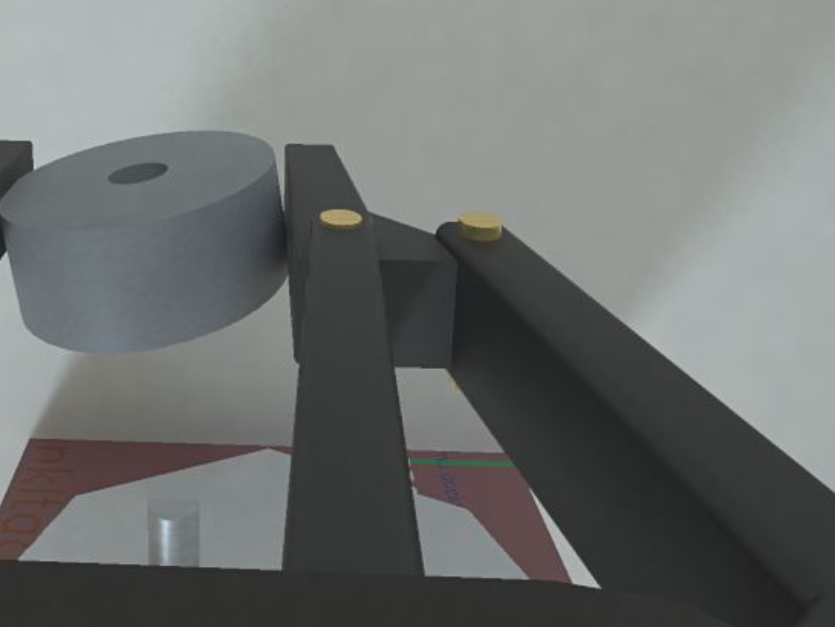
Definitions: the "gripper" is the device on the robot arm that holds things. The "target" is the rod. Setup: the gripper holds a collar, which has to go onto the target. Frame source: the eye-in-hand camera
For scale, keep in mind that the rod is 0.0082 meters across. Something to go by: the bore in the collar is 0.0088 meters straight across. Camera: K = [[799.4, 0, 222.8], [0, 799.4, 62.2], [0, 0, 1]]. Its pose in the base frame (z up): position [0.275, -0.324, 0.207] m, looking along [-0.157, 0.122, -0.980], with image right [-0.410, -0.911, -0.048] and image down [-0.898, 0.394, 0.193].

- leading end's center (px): [157, 279]
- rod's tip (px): [173, 501]
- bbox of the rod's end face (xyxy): [147, 483, 199, 520]
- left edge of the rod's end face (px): [147, 503]
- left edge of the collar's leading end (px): [23, 303]
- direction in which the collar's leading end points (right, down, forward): [0.15, 0.97, 0.19]
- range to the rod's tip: 14.4 cm
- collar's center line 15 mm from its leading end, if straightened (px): [155, 182]
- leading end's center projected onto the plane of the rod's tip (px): [161, 505]

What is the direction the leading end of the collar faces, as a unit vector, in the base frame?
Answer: [-0.96, 0.27, 0.00]

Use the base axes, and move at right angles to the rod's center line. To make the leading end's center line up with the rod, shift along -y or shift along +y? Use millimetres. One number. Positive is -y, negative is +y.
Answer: 1.6

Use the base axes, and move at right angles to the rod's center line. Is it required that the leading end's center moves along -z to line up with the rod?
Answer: yes

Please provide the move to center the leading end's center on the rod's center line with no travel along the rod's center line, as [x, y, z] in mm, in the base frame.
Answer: [-0.7, -1.6, -1.0]

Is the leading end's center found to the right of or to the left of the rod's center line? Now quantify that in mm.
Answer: left, 1.9 mm

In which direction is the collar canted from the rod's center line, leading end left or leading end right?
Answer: right

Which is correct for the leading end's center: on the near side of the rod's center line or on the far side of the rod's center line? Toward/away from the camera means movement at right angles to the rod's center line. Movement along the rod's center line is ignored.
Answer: near side

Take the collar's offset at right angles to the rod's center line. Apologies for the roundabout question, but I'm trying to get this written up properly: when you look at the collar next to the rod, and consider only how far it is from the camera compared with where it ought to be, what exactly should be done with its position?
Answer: Move it farther from the camera
